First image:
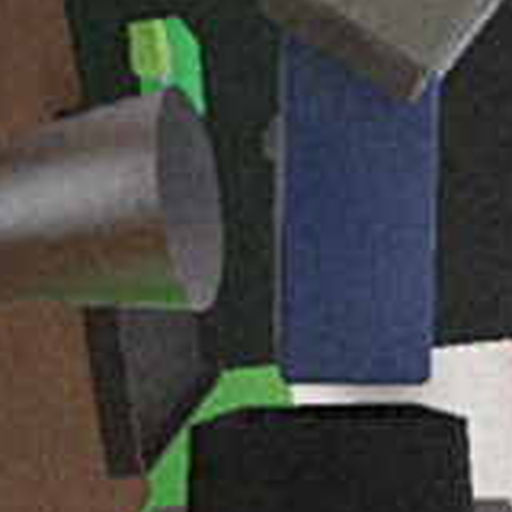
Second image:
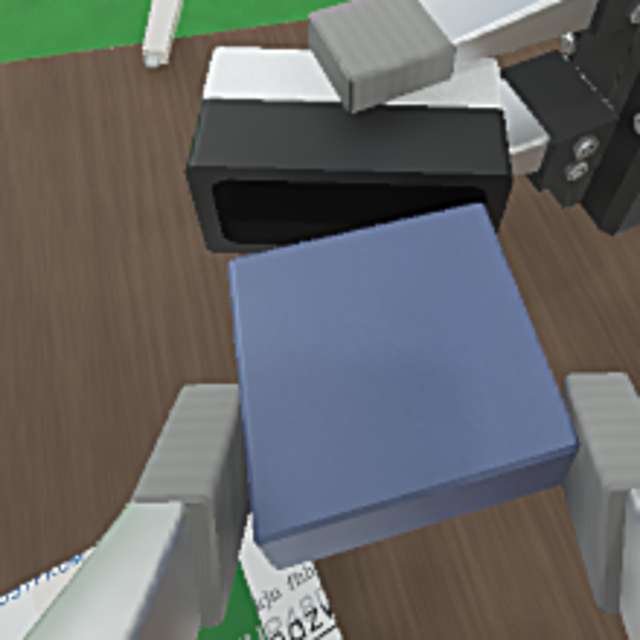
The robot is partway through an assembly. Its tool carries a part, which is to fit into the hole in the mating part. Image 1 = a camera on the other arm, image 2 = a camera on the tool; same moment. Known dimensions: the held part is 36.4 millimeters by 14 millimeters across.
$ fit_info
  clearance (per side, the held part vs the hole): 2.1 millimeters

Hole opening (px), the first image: [327, 410]
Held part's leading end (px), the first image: [337, 345]
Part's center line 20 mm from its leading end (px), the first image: [341, 169]
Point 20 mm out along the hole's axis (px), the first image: [322, 236]
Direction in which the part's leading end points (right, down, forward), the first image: [-0.02, 1.00, 0.01]
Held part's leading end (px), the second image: [361, 254]
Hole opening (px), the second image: [351, 216]
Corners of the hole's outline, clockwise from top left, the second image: [208, 178], [491, 186], [473, 249], [224, 243]
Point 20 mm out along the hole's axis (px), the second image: [344, 344]
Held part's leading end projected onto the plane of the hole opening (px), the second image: [363, 212]
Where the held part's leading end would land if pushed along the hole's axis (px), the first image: [339, 410]
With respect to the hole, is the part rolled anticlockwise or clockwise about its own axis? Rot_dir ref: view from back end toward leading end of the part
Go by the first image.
Anticlockwise
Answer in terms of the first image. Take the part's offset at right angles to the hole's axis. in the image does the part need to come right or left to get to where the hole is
left
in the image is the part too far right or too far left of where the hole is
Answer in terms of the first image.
too far right
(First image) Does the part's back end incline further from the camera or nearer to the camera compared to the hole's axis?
Nearer
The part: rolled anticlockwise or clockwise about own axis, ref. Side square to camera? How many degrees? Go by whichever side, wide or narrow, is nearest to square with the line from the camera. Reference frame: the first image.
Anticlockwise, 6°
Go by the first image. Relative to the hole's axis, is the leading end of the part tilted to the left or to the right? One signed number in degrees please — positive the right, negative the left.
-3
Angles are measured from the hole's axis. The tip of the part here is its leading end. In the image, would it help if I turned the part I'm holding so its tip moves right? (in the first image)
Yes
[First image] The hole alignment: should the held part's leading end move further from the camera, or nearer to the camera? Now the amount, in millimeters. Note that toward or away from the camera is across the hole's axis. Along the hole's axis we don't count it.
Further, 2 mm
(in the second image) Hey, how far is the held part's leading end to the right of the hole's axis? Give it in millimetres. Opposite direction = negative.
+2
